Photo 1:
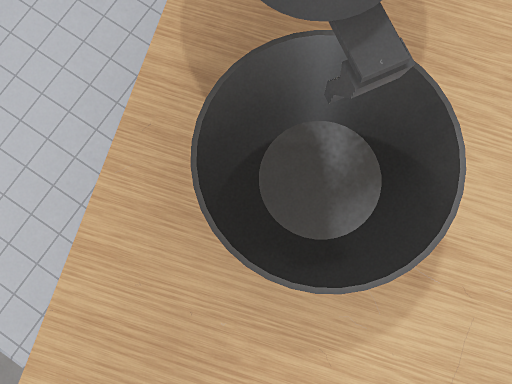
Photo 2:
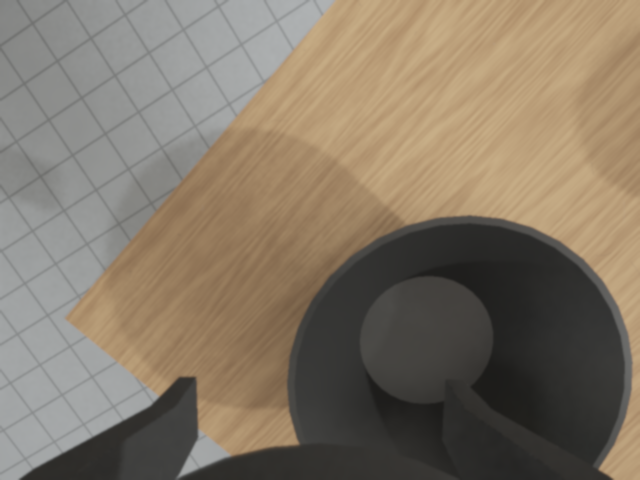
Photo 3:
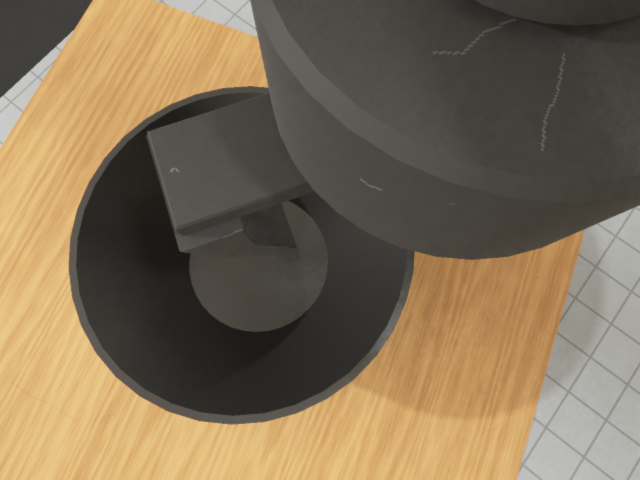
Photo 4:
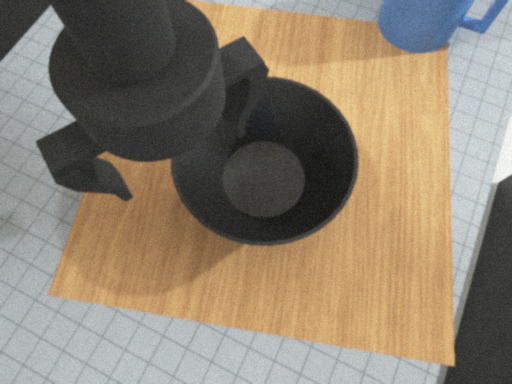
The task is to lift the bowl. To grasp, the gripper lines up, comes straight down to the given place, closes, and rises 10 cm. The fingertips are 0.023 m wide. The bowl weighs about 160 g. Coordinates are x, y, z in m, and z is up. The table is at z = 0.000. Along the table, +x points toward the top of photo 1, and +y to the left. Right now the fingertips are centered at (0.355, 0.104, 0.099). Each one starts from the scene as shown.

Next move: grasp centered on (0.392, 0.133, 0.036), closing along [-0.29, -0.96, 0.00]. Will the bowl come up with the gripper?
No.

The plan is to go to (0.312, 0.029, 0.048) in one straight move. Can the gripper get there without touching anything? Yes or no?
No

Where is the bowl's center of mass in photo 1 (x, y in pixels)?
(322, 170)
